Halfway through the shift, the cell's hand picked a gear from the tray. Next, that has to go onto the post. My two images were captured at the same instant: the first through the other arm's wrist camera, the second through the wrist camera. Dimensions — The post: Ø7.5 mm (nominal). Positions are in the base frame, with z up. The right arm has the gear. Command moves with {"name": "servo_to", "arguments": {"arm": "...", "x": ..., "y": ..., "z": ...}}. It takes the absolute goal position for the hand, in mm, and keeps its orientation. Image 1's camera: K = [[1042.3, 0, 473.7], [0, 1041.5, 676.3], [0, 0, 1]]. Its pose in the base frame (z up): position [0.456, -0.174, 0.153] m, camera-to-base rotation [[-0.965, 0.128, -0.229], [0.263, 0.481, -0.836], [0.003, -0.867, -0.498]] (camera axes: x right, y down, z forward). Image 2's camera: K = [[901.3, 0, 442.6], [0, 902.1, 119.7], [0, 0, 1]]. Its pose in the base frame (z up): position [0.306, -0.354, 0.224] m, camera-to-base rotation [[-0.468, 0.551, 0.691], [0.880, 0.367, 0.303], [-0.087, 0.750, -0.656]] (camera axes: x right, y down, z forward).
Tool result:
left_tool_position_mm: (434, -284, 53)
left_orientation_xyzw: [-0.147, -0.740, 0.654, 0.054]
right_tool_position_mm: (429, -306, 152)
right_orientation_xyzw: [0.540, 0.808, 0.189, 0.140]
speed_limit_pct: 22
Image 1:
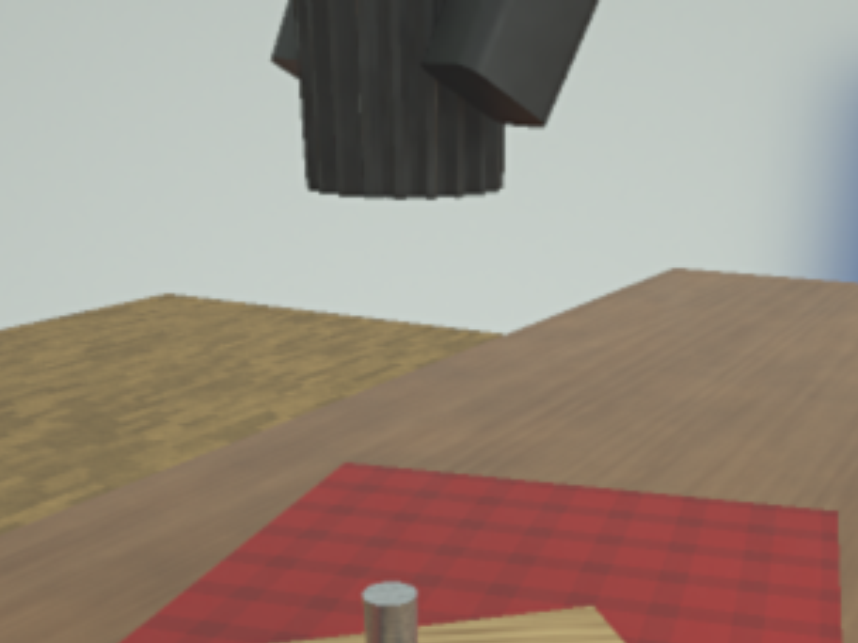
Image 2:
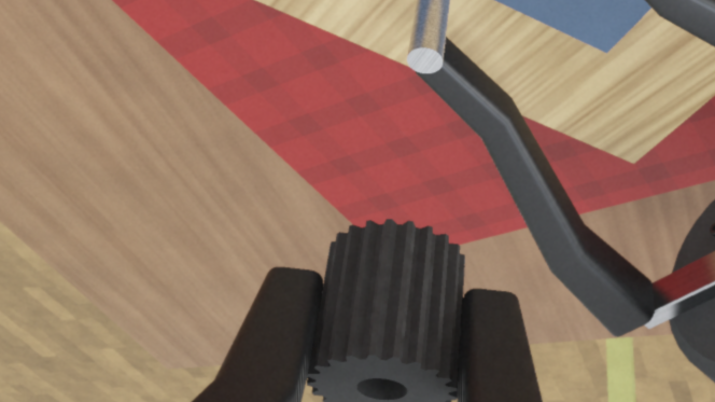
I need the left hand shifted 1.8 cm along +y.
{"name": "servo_to", "arguments": {"arm": "left", "x": 434, "y": -266, "z": 53}}
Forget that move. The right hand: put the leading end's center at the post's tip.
{"name": "servo_to", "arguments": {"arm": "right", "x": 433, "y": -304, "z": 101}}
